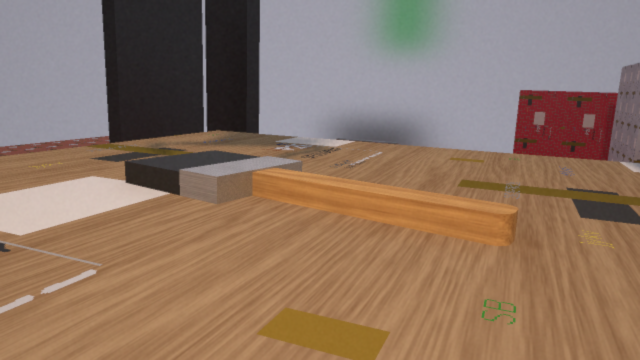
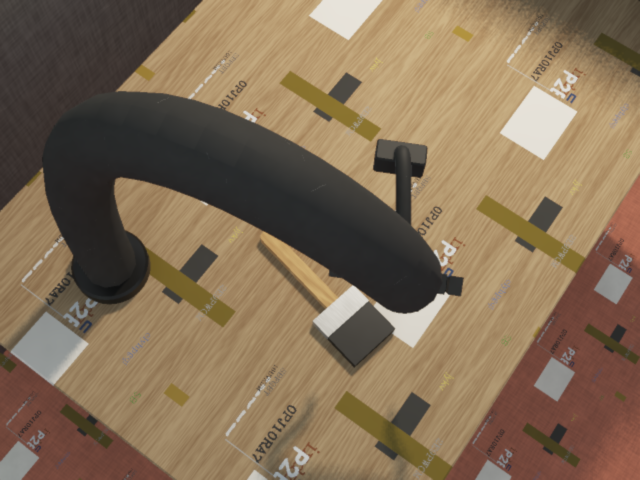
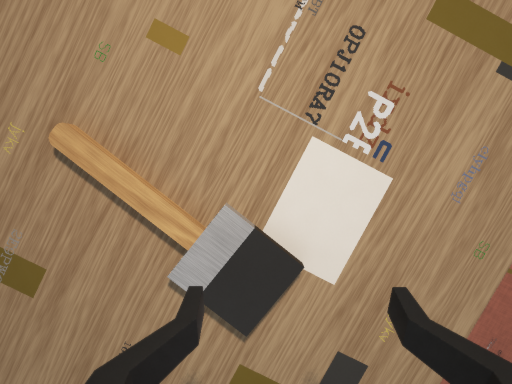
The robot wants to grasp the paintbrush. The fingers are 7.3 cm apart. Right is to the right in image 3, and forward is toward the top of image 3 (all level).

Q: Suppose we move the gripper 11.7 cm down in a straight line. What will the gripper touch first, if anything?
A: The paintbrush
